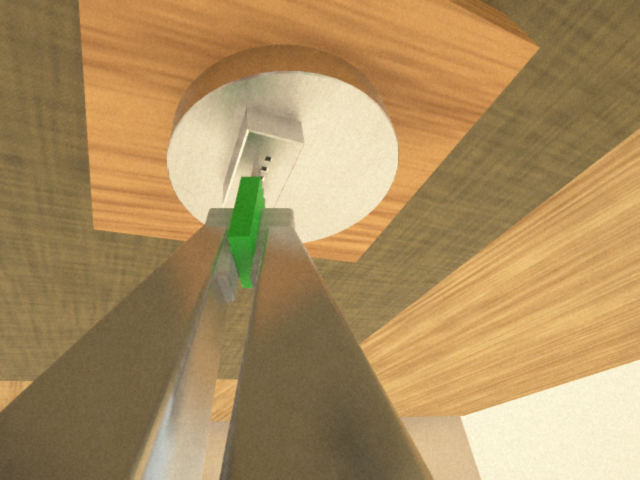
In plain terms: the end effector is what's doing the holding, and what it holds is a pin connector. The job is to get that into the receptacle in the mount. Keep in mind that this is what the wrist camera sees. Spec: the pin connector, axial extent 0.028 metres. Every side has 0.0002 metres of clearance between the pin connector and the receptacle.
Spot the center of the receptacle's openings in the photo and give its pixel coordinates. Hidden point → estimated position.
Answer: (260, 178)
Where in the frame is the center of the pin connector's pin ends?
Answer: (260, 180)
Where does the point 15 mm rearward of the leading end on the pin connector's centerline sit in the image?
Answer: (253, 221)
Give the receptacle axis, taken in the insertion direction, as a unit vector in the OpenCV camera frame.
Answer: [-0.14, -0.79, 0.60]
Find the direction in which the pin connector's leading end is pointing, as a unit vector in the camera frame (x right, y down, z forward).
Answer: [0.00, -0.75, 0.66]
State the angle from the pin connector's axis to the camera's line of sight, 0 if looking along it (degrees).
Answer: 41.5°
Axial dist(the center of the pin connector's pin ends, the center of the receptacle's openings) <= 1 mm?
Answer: Yes
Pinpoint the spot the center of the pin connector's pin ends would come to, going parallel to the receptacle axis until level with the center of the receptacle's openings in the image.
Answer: (260, 178)
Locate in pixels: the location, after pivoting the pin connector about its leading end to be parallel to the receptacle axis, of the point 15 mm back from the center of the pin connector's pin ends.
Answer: (262, 223)
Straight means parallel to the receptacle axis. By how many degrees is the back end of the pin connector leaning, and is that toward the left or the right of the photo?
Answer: 8.3°, toward the left.
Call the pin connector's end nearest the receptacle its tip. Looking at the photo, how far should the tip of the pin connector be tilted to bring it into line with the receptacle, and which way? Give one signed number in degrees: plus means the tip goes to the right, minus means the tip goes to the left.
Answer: -8.3°
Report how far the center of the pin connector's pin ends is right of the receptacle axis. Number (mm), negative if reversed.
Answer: 0
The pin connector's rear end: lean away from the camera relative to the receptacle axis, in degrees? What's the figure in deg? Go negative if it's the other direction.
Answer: -3.4
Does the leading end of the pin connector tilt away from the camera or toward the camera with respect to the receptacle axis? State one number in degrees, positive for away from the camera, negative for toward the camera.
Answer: 3.4
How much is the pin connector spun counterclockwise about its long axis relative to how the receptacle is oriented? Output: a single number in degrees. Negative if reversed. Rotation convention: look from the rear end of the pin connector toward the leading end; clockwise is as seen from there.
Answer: 23.3
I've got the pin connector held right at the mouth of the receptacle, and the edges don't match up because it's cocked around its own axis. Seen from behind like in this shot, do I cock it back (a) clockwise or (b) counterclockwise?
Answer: a
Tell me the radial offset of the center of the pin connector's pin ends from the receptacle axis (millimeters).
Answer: 0 mm
